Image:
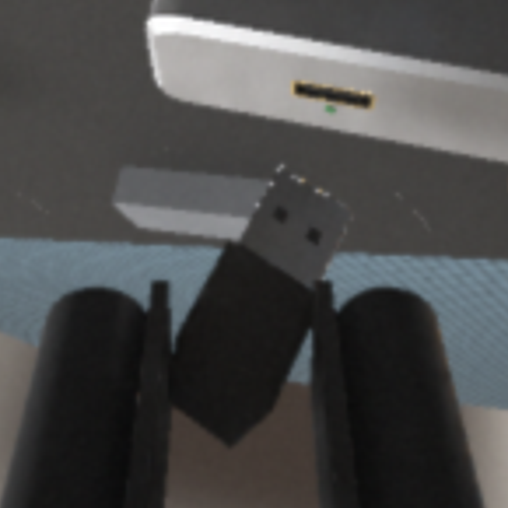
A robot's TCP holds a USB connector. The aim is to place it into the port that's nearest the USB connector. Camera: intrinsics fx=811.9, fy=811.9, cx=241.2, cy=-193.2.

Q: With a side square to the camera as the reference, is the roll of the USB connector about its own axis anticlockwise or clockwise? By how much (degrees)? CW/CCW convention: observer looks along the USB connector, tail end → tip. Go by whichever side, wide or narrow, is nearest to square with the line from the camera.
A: anticlockwise, 5°
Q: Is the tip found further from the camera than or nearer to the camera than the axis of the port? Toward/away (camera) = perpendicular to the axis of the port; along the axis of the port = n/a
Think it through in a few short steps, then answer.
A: Tip at (315, 192), port at (332, 95)
Gap along the axis ≈ 17.5 mm
Pushed straight in, it lands at (329, 78)
Its miss has a component of 15.3 px nearer to the camera
Scale that way ≈ 2.64 px/mm
Offset = 15.3 / 2.64 = 5.8 mm
Final answer: nearer
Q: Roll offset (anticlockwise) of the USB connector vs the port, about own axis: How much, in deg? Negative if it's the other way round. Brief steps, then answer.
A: Across its tip, its midline runs from (279, 170) to (352, 215)
Matched to the port, that would run from (279, 170) to (352, 215)
So it's rolled about 0°
Final answer: 0
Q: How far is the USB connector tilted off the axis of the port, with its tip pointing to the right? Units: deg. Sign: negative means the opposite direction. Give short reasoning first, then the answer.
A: Tip at (315, 192)
30 mm back along its center line: (203, 413)
If it were straight, that would be at (283, 450)
The difference has a component of 84.8 px to the left
At about 8.24 px/mm, that's 84.8 / 8.24 = 10.3 mm
Its tail end leans asin(10.3 / 30) = 20° that way, so its tip points to the right
Final answer: 20
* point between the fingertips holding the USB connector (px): (241, 336)
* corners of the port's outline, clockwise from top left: (295, 81), (373, 95), (369, 108), (293, 94)
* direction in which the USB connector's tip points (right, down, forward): [0.51, -0.64, 0.57]
